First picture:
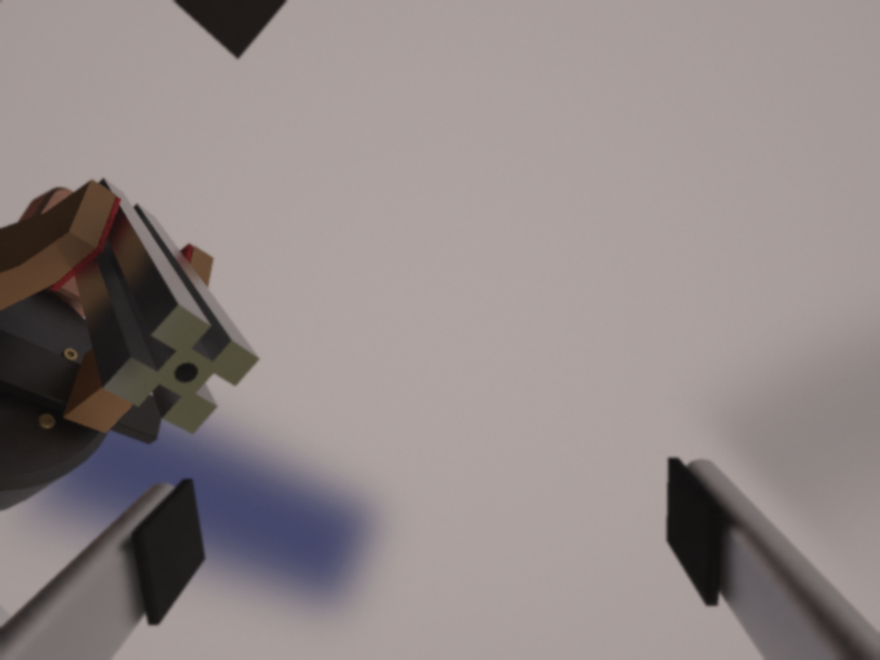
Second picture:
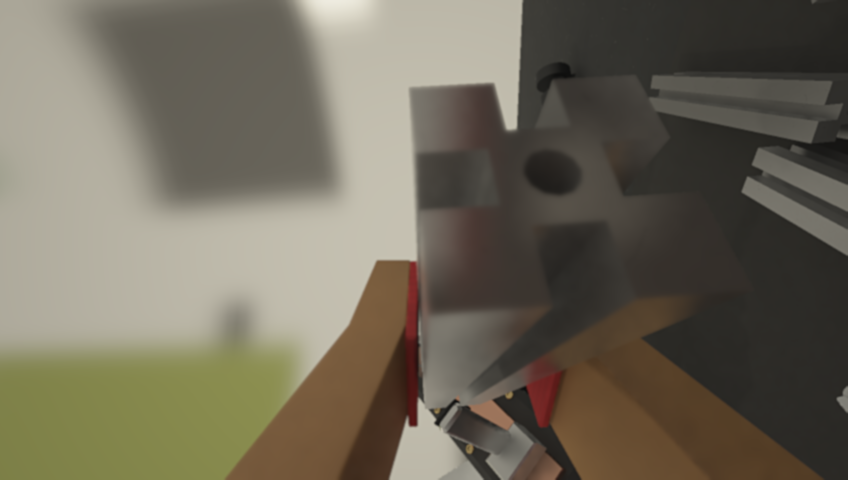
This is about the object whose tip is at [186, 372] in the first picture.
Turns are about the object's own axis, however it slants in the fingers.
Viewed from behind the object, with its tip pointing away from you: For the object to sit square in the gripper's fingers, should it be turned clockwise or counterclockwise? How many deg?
clockwise, 5 degrees
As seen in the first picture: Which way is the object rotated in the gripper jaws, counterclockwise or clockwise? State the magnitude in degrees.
clockwise, 5 degrees
